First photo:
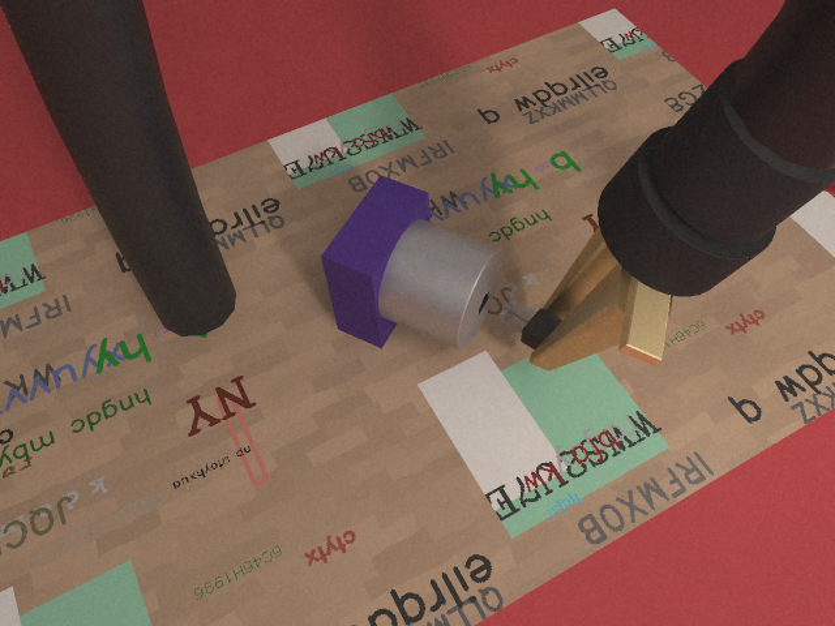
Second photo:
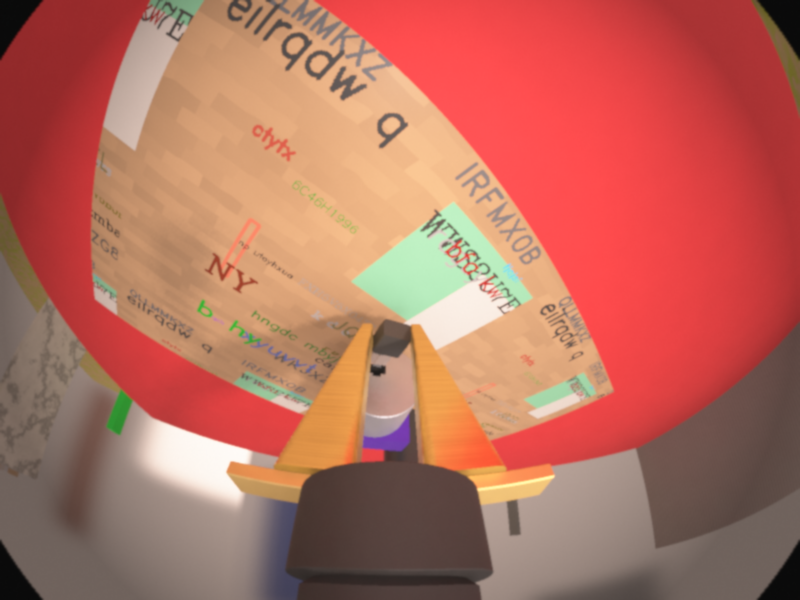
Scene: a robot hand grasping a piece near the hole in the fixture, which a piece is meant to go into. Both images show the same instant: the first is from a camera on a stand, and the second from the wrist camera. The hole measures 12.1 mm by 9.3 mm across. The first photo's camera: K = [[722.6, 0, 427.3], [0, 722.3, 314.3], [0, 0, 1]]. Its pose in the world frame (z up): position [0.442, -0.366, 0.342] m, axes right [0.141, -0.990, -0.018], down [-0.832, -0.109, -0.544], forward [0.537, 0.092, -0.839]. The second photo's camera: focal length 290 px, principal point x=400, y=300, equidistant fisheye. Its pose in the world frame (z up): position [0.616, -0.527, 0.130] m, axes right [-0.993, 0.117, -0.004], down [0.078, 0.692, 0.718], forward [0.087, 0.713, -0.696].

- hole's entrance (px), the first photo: x=483, y=303
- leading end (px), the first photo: x=506, y=309
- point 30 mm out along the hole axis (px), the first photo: x=537, y=325
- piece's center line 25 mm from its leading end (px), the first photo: x=547, y=334
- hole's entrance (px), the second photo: x=377, y=369
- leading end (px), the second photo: x=376, y=359
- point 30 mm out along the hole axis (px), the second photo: x=384, y=344
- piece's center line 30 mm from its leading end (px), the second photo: x=395, y=333
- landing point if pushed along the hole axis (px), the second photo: x=374, y=368
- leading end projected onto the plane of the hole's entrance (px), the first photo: x=485, y=300

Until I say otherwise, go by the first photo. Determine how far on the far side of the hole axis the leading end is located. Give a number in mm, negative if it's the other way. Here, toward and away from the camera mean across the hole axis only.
1.1

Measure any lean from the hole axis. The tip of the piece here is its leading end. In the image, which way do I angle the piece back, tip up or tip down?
Tip down

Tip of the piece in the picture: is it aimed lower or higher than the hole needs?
higher
